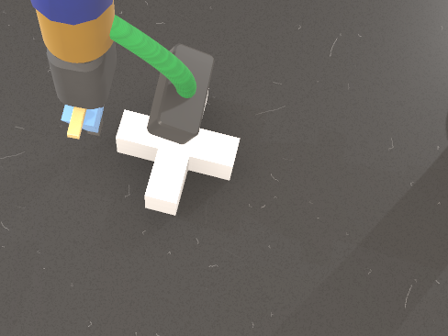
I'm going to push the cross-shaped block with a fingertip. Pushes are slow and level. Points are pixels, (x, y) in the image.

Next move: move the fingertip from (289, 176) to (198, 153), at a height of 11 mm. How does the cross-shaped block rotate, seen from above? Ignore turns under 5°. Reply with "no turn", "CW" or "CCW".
no turn
